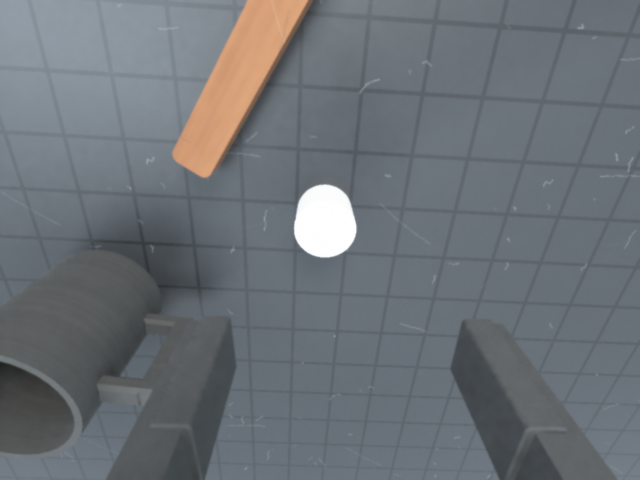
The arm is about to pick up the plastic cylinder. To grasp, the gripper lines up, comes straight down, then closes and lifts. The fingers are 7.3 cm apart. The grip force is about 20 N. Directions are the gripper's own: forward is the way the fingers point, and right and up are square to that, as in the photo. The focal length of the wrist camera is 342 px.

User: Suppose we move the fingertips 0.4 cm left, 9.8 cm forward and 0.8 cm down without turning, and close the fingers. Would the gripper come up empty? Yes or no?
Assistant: No

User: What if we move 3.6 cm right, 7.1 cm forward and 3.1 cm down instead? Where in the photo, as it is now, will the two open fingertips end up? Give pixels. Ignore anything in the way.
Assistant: [331, 296] and [462, 297]

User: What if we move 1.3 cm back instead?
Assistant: [223, 375] and [471, 377]

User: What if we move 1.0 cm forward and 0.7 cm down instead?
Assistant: [242, 338] and [441, 340]

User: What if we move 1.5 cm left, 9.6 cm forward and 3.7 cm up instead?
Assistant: [240, 162] and [376, 165]

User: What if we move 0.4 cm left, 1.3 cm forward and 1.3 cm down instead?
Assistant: [233, 344] and [425, 346]

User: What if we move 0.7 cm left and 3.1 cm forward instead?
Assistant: [234, 289] and [412, 291]

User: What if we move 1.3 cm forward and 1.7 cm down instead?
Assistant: [245, 353] and [435, 355]

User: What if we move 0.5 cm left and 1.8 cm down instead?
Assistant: [224, 382] and [431, 384]
